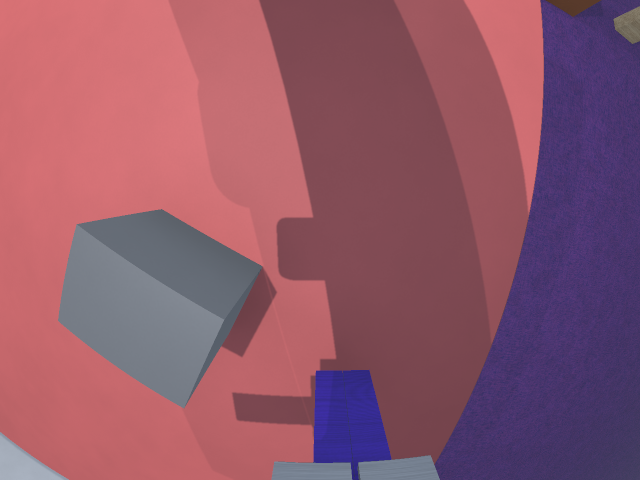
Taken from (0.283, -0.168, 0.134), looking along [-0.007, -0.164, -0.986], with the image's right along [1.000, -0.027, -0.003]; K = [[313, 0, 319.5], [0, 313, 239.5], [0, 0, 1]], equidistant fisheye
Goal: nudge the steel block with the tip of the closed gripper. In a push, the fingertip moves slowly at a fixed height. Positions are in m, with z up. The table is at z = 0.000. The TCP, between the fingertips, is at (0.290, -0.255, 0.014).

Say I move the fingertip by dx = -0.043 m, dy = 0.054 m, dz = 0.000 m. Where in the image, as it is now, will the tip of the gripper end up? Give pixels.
(235, 273)

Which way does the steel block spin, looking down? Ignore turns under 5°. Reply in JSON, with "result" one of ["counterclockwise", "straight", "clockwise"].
{"result": "counterclockwise"}

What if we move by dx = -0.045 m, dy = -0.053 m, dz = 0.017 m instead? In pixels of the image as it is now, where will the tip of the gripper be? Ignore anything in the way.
(253, 479)
